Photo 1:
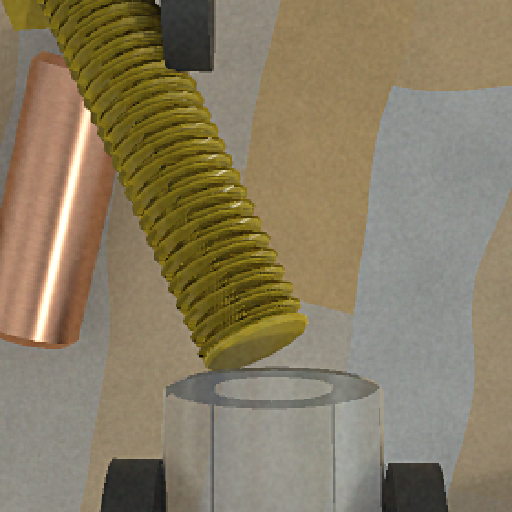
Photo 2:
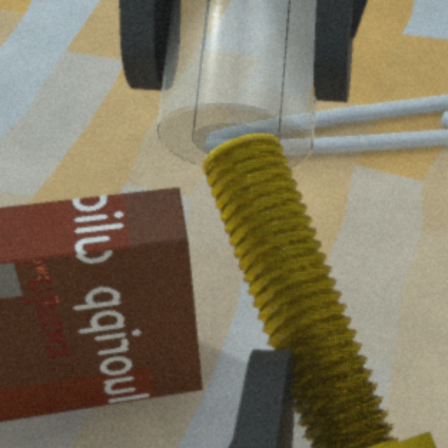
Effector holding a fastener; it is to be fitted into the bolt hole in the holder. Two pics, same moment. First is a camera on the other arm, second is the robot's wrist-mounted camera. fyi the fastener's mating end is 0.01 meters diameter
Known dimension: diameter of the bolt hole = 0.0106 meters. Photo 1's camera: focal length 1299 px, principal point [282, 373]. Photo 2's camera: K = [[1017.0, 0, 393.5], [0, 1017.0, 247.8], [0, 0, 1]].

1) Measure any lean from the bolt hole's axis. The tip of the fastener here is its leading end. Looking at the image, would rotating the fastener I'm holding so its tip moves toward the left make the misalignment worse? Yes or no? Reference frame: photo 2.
Yes
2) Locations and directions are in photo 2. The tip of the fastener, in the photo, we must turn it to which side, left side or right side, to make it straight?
right
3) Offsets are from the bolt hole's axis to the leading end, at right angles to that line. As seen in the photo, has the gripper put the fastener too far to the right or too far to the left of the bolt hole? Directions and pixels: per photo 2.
It has put it too far to the right.
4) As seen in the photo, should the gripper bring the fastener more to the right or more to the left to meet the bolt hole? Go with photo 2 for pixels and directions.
It should bring it more to the left.
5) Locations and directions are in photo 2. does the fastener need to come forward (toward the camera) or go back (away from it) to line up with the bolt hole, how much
back, 3.7 mm
